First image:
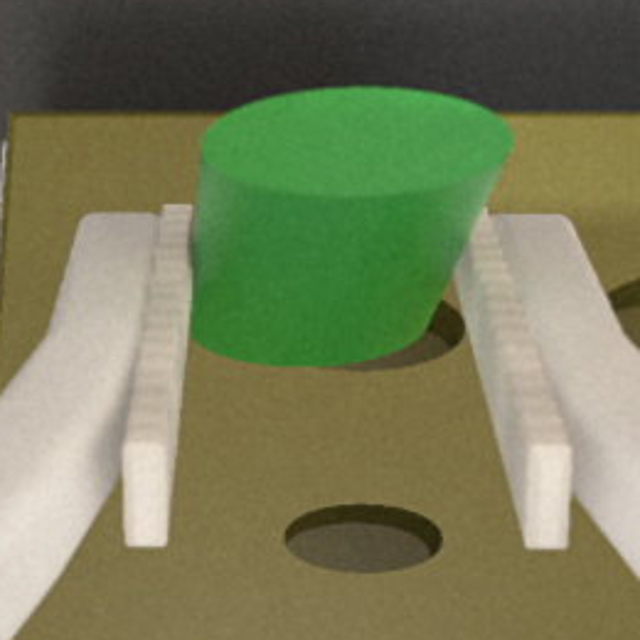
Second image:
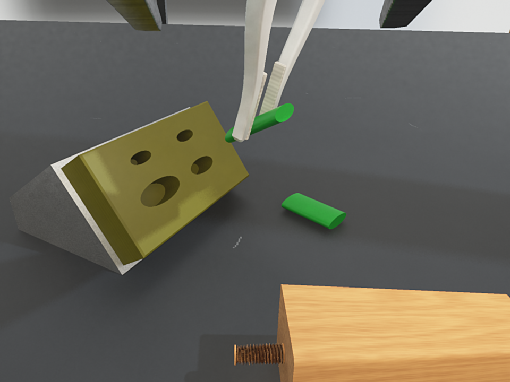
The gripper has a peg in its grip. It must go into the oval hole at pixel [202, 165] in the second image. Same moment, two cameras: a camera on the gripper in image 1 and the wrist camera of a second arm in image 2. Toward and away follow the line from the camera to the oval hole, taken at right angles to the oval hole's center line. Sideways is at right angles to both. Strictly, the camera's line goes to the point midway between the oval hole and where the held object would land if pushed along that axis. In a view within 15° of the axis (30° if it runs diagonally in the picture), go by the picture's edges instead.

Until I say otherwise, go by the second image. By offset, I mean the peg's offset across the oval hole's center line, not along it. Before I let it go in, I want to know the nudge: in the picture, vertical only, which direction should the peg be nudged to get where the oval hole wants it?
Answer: Down

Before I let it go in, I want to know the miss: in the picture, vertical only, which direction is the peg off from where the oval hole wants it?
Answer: Up

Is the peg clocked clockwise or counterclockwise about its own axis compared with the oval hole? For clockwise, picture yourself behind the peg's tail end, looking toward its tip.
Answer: counterclockwise

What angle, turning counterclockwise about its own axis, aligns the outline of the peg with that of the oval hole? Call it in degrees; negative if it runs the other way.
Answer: -3

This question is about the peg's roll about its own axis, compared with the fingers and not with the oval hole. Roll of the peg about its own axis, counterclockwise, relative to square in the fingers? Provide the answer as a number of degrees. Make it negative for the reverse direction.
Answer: 4

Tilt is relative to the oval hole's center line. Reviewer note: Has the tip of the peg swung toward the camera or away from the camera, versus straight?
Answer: The tip has swung 4° away from the camera.

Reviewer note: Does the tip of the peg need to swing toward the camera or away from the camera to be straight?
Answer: The tip needs to swing 4° toward the camera.

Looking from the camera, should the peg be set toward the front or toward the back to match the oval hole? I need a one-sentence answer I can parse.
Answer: It should be set toward the front.

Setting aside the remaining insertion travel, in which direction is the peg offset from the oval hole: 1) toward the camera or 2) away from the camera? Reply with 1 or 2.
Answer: 2

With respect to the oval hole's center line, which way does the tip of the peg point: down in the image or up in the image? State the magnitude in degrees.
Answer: 4 degrees up

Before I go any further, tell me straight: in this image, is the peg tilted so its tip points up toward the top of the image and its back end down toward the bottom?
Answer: Yes
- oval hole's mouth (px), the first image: x=357, y=326
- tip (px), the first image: x=308, y=322
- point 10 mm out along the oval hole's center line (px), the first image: x=363, y=295
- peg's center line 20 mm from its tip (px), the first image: x=337, y=213
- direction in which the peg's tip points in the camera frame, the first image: [-0.05, 0.50, 0.86]
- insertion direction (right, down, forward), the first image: [0.02, 0.44, 0.90]
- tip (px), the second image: x=235, y=133
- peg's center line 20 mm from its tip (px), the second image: x=266, y=120
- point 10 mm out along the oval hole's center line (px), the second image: x=215, y=158
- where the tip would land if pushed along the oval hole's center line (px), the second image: x=201, y=152
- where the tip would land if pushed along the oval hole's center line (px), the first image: x=301, y=395

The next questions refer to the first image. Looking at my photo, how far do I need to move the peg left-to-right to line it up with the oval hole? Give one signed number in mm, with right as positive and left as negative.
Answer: +5 mm

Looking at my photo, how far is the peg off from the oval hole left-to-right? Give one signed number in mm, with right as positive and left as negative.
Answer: -5 mm
